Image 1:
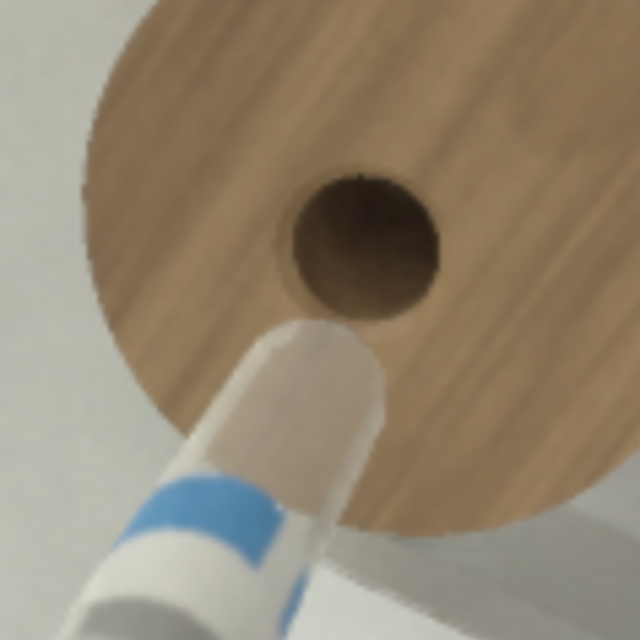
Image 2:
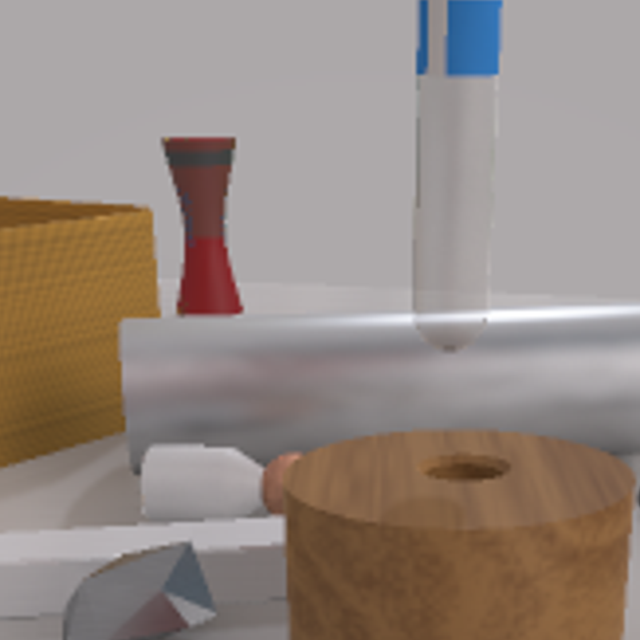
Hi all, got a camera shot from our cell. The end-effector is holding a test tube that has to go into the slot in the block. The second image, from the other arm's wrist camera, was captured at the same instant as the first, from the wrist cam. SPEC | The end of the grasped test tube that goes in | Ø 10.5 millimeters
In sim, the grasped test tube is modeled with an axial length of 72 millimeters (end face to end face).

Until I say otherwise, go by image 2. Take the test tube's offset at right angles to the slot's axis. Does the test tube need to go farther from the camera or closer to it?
Closer to the camera, by 3.0 mm.

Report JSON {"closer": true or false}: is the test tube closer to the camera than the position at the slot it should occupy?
{"closer": false}

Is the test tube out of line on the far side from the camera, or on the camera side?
On the far side from the camera, 3.0 mm.

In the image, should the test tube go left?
No

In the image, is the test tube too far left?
Yes

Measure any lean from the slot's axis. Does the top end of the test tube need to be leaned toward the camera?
No

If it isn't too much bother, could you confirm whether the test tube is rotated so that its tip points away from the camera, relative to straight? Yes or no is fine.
Yes

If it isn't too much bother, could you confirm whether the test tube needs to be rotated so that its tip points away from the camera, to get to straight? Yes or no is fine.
No
